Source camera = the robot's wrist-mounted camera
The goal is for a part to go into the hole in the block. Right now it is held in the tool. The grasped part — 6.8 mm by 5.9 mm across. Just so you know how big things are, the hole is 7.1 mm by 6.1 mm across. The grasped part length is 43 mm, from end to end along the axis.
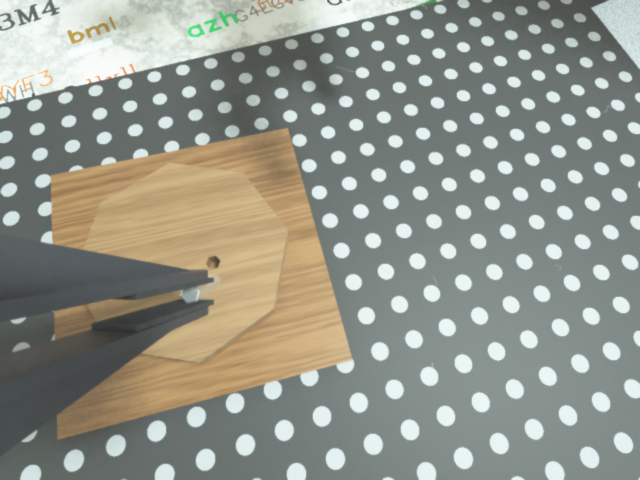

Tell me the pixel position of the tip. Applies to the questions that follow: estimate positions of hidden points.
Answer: (213, 281)

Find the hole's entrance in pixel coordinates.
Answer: (213, 262)

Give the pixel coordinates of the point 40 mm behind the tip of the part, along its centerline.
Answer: (192, 292)

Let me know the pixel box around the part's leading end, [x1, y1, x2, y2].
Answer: [207, 275, 219, 287]

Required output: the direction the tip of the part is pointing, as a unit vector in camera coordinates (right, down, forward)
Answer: [-0.06, 0.02, 1.00]

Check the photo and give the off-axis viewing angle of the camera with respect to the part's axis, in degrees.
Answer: 12°

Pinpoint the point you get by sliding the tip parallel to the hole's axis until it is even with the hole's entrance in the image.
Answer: (215, 283)

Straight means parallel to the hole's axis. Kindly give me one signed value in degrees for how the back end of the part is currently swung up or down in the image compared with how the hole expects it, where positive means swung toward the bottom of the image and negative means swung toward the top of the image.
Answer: +20°

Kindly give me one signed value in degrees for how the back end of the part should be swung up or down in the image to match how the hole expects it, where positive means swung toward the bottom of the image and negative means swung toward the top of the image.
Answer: -20°

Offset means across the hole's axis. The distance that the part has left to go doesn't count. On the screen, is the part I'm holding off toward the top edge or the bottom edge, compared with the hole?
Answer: bottom

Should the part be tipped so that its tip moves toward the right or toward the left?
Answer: Its tip should move toward the right.

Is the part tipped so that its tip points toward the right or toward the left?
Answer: Its tip points toward the left.

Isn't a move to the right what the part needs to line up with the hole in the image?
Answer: No

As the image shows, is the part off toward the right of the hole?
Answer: Yes
